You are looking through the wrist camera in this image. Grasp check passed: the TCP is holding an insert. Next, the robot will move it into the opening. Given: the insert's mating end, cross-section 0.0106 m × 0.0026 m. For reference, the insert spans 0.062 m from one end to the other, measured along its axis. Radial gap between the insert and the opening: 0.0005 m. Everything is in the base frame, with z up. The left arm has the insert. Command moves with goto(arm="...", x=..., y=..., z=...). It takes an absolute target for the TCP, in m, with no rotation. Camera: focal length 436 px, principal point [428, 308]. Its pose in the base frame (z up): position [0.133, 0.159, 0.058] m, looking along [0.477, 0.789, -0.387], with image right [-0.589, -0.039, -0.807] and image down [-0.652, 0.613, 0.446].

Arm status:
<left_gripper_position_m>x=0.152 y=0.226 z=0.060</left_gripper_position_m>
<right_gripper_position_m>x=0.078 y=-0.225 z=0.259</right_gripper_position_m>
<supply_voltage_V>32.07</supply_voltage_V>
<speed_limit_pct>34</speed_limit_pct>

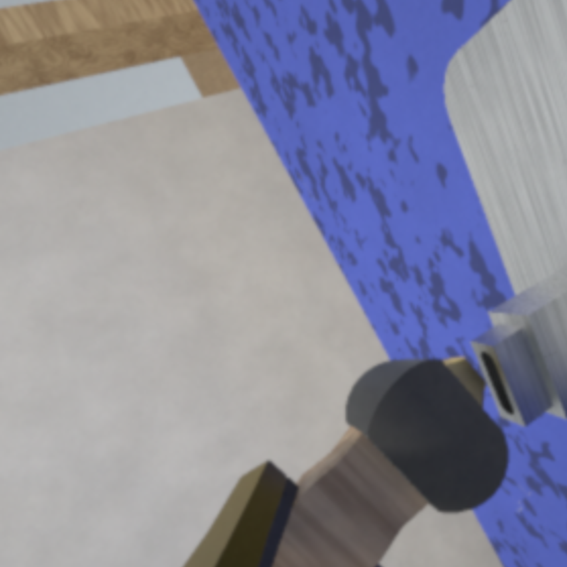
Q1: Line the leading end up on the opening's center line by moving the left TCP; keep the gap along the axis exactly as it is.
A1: goto(arm="left", x=0.148, y=0.226, z=0.060)
